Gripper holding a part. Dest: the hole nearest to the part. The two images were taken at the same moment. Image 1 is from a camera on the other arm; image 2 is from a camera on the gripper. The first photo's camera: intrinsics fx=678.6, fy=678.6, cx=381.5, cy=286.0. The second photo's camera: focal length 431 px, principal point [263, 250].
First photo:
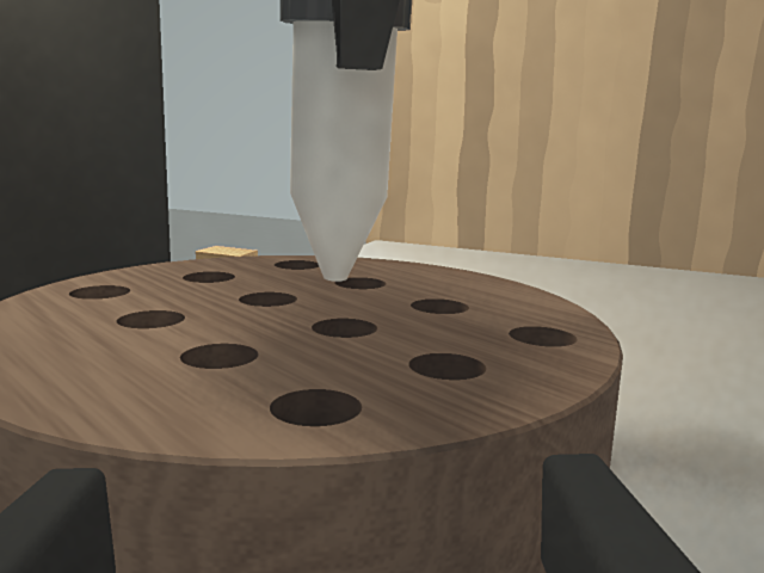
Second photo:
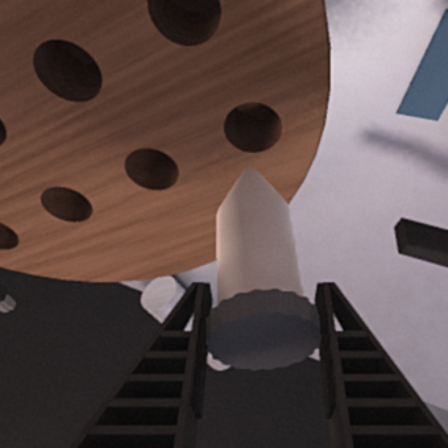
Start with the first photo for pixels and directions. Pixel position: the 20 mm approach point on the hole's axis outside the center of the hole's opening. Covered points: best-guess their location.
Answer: [316, 329]
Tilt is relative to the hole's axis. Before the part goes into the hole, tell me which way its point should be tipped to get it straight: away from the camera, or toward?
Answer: Toward
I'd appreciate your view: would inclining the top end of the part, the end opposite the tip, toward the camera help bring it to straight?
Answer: No
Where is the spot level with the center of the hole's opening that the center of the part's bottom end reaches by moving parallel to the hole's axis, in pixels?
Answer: [333, 404]
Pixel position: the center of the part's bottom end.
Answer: [335, 277]
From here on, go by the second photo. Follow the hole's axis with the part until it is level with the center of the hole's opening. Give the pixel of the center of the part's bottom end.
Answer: [252, 118]
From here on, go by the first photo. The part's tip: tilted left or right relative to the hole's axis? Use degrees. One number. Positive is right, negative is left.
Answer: -1
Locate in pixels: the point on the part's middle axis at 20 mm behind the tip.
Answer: [338, 194]
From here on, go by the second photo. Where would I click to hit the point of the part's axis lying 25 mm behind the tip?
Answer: [254, 229]
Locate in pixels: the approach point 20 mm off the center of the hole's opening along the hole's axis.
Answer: [252, 161]
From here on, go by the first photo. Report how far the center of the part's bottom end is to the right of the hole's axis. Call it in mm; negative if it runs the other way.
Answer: 4.3
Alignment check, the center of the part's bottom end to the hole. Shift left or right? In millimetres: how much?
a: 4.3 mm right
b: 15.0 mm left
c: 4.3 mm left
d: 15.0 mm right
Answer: c
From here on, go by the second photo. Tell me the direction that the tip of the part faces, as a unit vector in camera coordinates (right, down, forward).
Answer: [-0.07, -0.76, 0.65]
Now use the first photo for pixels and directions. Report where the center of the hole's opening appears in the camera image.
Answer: [316, 406]
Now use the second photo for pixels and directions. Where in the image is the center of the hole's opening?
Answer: [253, 128]
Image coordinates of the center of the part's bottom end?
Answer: [250, 174]
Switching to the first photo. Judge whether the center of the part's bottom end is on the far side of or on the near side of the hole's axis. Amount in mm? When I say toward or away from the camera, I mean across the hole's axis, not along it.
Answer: Far side, 1.3 mm
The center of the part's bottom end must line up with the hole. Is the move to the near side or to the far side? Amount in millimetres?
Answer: Near side, 1.3 mm
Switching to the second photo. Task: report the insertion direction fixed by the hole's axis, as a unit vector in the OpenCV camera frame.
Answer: [0.00, -0.77, 0.64]
